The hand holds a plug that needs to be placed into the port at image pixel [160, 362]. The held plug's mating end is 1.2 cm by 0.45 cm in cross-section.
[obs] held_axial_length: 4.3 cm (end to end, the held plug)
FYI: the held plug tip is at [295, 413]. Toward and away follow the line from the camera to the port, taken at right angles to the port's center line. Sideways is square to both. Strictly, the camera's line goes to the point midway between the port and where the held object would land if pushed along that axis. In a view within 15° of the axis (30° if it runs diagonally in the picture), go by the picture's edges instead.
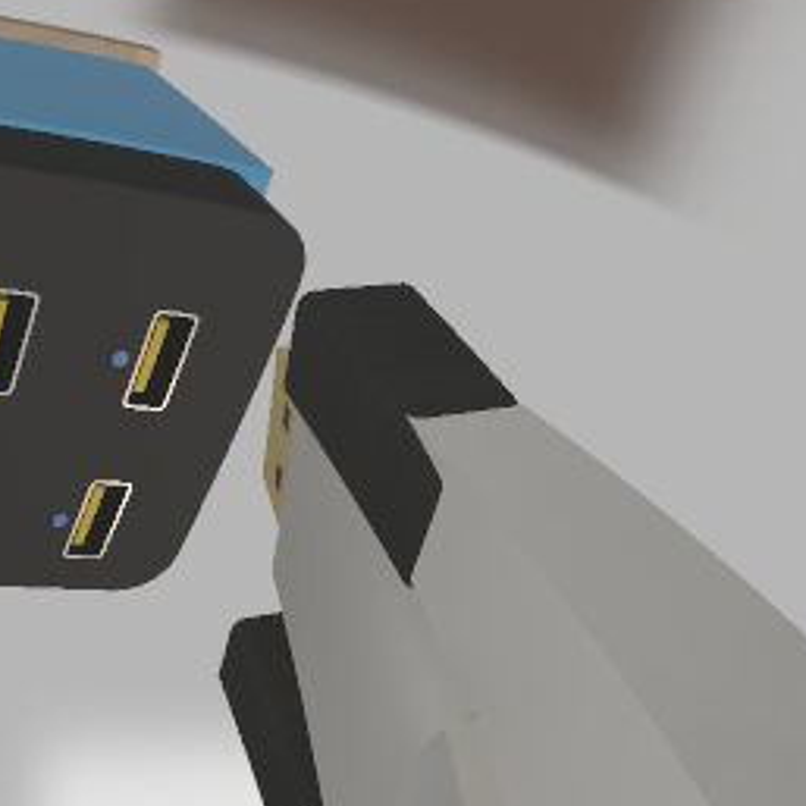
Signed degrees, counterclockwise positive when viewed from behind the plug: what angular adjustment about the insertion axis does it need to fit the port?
-15
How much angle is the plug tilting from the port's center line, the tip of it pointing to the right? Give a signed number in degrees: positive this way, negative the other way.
7
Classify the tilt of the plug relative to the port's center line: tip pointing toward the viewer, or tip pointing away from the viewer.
Away
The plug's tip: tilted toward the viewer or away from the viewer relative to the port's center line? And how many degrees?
16° away
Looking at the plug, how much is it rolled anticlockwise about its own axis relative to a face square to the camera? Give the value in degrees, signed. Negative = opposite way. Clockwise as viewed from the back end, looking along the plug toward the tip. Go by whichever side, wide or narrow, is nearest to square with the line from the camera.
-28
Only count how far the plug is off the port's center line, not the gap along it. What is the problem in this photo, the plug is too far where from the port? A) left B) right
B
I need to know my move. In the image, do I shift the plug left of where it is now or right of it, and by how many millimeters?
Left of it, 8.4 mm
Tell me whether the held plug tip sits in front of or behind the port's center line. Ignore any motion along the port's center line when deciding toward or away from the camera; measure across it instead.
In front
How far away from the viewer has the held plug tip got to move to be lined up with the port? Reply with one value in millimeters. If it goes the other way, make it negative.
12.2
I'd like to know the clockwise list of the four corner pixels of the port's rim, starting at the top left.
[158, 312], [196, 318], [161, 408], [124, 404]
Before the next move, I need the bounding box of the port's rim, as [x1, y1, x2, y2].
[124, 312, 196, 408]
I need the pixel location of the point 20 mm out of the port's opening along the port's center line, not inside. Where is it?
[224, 474]
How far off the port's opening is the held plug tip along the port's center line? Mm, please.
30.0 mm
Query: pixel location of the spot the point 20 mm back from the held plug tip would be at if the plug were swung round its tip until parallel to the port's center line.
[408, 589]
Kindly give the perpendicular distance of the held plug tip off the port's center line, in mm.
14.8
